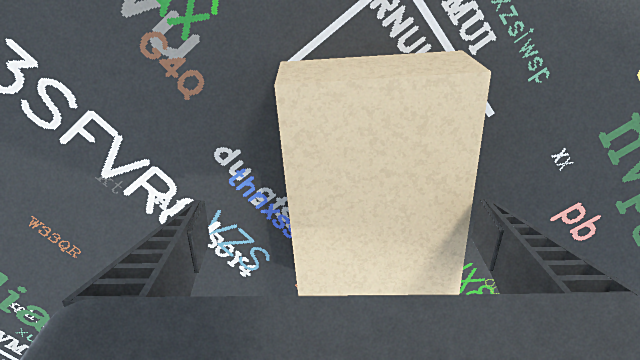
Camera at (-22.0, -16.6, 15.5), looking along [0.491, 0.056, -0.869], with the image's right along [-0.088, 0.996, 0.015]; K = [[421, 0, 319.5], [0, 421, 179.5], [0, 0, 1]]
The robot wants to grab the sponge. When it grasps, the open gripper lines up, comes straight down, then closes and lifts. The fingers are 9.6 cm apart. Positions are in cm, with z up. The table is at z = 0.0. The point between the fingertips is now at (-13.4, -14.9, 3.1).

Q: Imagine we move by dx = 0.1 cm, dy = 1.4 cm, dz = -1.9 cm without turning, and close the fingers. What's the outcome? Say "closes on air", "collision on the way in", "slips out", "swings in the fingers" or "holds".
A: holds

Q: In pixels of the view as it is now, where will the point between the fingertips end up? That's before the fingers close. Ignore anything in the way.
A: (373, 195)

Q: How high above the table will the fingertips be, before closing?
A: 1.2 cm

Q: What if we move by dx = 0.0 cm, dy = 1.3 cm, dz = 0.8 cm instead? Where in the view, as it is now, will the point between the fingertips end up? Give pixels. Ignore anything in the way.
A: (380, 235)
